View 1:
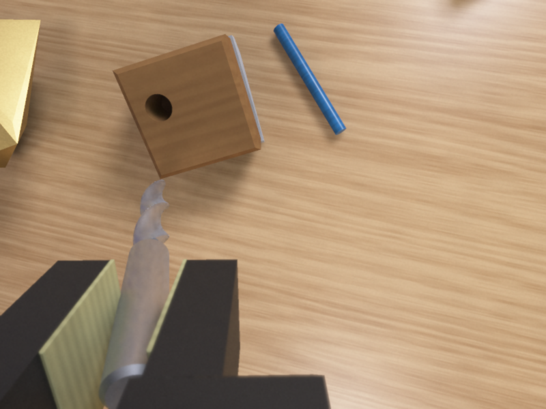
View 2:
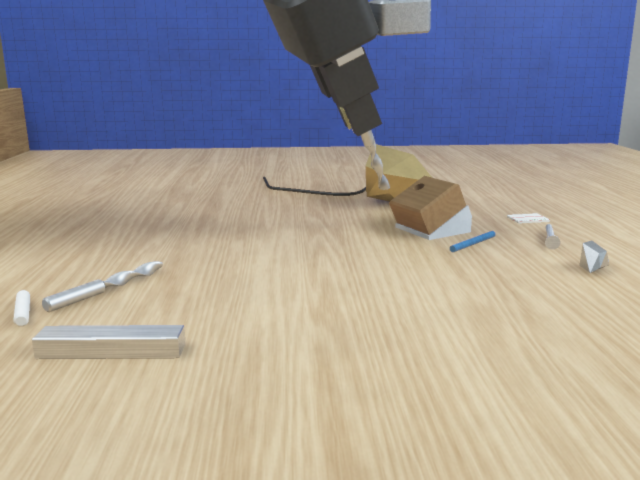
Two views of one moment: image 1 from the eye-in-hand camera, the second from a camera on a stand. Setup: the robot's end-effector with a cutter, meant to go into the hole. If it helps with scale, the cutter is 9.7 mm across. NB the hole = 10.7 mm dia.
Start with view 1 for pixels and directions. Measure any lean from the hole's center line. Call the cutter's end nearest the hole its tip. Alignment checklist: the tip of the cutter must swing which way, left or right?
right
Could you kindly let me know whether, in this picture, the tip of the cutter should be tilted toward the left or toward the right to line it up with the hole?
The tip should be tilted toward the right.
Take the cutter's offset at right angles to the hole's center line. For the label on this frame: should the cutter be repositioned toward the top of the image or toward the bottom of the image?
Top
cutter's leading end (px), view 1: (156, 189)
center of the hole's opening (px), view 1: (158, 107)
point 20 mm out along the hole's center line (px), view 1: (142, 114)
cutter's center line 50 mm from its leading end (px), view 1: (149, 252)
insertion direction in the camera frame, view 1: [-0.03, -0.38, 0.92]
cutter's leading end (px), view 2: (384, 188)
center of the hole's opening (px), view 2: (418, 186)
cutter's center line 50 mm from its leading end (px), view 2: (370, 144)
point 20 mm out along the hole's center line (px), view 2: (411, 168)
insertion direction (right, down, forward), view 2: [0.39, 0.79, 0.47]
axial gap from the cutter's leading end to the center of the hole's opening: 15.1 mm
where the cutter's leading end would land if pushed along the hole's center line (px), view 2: (390, 201)
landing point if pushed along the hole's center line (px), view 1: (166, 177)
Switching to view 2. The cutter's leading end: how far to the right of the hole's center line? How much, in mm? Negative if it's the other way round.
-28.4
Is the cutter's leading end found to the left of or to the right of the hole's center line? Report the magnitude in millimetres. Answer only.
left, 28.4 mm
